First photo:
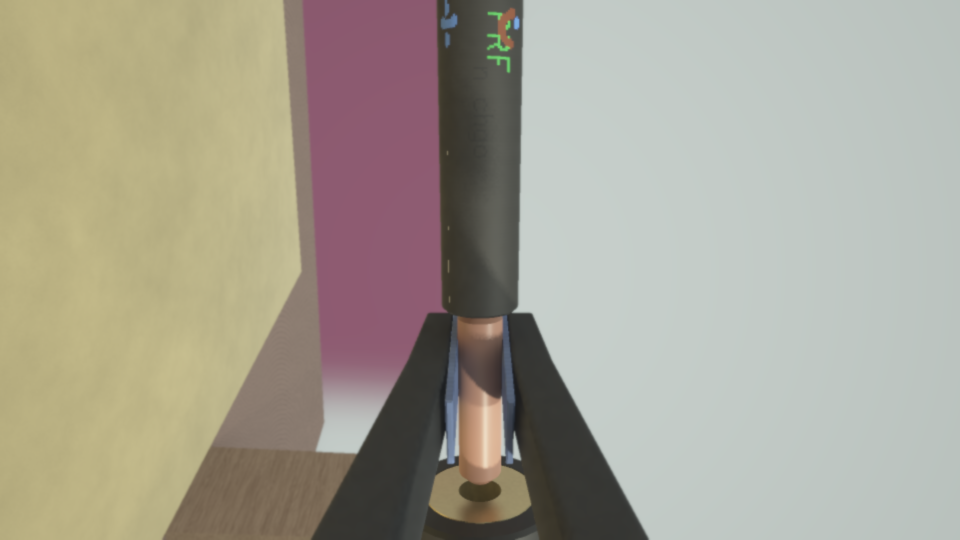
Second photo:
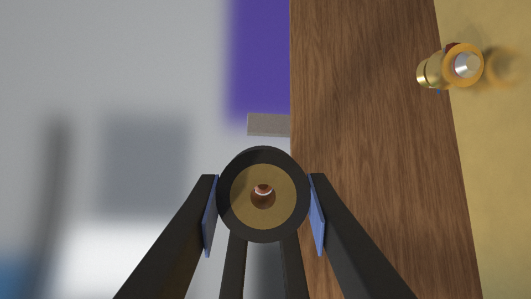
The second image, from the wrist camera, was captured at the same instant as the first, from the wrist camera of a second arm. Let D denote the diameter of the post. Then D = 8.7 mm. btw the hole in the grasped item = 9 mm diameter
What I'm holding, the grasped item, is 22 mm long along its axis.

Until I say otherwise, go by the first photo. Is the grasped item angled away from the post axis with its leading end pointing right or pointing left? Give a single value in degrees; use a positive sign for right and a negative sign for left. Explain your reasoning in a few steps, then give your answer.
Leading end at [480, 489]
10 mm back along its center line: [480, 533]
If it were straight, that would be at [480, 530]
The difference has a component of 0.1 px right
At about 4.68 px/mm, that's 0.1 / 4.68 = 0.0 mm
Its tail end leans asin(0.0 / 10) = 0° that way
Answer: 0

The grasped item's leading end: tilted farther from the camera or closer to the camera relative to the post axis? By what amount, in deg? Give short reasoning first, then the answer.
Leading end at [480, 489]
10 mm back along its center line: [480, 533]
If it were straight, that would be at [480, 530]
The difference has a component of 2.9 px closer to the camera
At about 3.27 px/mm, that's 2.9 / 3.27 = 0.9 mm
Its tail end leans asin(0.9 / 10) = 5° that way, so its leading end points farther from the camera
Answer: Farther, 5°

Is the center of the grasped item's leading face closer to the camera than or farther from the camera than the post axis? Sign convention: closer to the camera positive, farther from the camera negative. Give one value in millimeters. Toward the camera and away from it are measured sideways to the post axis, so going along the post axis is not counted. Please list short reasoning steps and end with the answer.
Leading end at [480, 489], post at [479, 477]
Gap along the axis ≈ 2.9 mm
Pushed straight on, it lands at [480, 477]
Its miss has a component of 0.0 px farther from the camera
Scale that way ≈ 2.89 px/mm
Offset = 0.0 / 2.89 = 0.0 mm
Answer: 0.0
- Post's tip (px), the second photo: [263, 184]
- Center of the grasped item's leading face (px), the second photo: [263, 184]
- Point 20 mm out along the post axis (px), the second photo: [263, 189]
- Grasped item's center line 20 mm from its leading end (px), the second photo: [263, 195]
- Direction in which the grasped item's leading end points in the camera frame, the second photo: [-0.01, -0.08, 1.00]
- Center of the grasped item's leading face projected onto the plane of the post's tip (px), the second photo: [263, 184]

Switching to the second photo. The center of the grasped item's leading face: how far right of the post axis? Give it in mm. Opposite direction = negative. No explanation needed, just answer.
0.0
